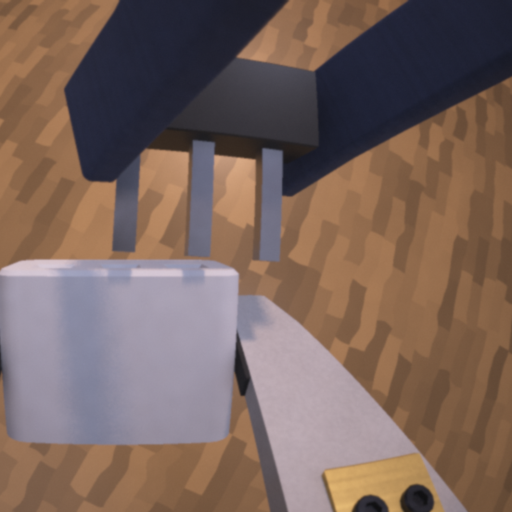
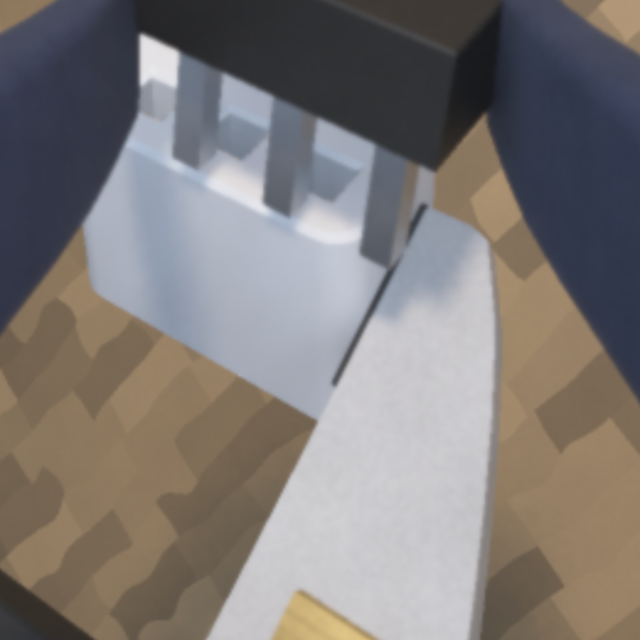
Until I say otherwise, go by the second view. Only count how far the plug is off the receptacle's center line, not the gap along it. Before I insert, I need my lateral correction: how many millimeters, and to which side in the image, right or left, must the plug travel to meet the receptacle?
5 mm, left

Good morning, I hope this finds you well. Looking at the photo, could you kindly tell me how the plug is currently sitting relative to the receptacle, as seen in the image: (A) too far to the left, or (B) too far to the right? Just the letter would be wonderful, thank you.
B

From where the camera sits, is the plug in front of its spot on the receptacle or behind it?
in front

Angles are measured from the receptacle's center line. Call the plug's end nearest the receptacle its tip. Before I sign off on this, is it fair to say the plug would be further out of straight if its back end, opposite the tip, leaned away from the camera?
Yes

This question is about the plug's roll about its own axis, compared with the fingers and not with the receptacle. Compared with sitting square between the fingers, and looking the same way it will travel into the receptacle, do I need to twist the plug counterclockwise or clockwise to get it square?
counterclockwise

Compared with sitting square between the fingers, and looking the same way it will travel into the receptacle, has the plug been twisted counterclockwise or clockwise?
clockwise

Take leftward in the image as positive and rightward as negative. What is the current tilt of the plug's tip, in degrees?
5.9°

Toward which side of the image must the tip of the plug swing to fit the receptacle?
Right
